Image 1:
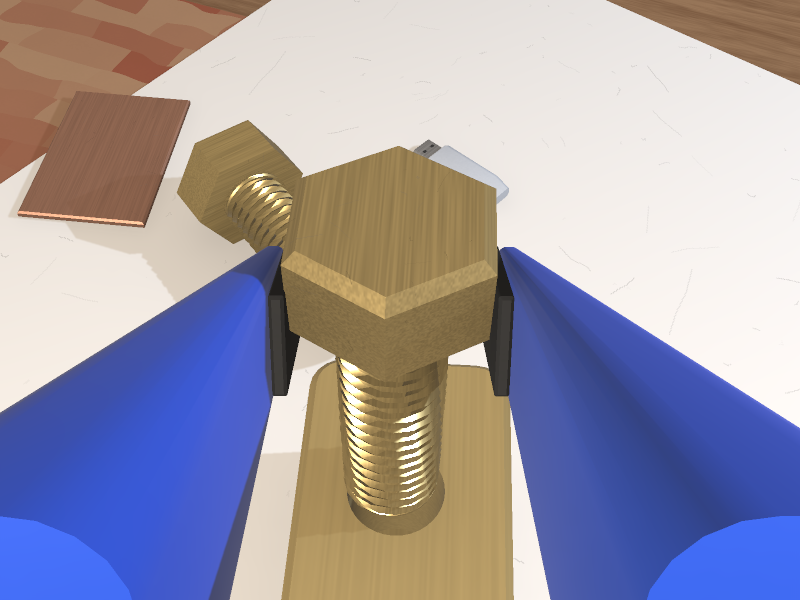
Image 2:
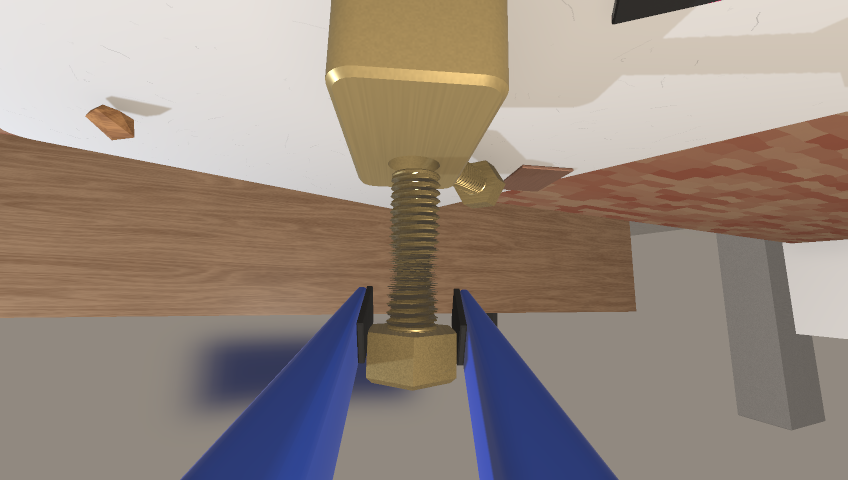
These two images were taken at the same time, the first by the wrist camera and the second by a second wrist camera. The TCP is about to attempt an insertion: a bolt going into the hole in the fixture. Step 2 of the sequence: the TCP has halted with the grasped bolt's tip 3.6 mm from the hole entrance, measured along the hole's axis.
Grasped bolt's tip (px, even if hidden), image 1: (391, 476)
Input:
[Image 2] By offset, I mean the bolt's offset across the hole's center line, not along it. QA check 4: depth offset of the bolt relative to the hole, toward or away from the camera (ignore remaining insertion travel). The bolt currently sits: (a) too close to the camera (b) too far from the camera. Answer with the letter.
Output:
b
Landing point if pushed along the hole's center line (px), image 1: (391, 484)
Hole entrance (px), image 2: (414, 165)
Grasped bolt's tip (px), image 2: (416, 175)
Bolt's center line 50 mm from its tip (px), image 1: (392, 326)
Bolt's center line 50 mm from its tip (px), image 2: (412, 303)
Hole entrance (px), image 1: (395, 489)
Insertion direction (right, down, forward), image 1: [-0.01, 0.62, 0.79]
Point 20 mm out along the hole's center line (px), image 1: (396, 442)
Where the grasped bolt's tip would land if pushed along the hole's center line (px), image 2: (416, 166)
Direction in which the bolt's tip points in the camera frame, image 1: [-0.01, 0.64, 0.77]
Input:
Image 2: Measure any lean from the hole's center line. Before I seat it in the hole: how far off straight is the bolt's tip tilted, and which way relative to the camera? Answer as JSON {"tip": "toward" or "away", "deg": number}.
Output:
{"tip": "toward", "deg": 2}
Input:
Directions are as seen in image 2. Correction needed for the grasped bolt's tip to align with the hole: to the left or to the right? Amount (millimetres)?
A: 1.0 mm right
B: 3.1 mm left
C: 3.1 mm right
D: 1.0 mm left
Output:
D
